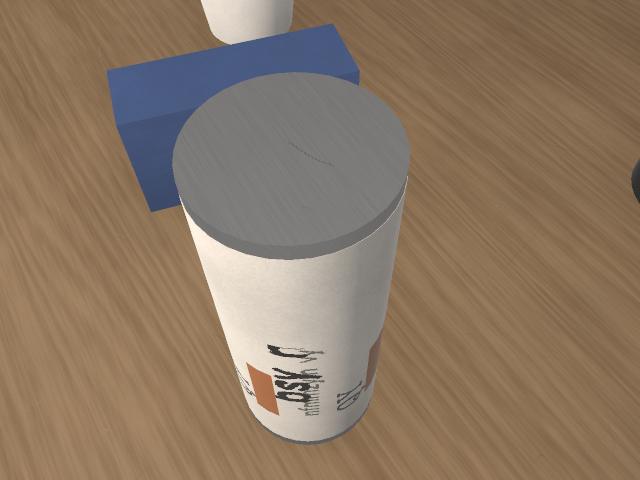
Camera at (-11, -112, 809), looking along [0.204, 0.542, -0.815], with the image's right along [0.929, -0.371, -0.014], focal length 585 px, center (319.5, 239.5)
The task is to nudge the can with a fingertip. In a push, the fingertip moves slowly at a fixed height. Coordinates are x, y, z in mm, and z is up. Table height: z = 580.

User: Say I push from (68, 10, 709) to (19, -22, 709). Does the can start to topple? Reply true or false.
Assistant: true
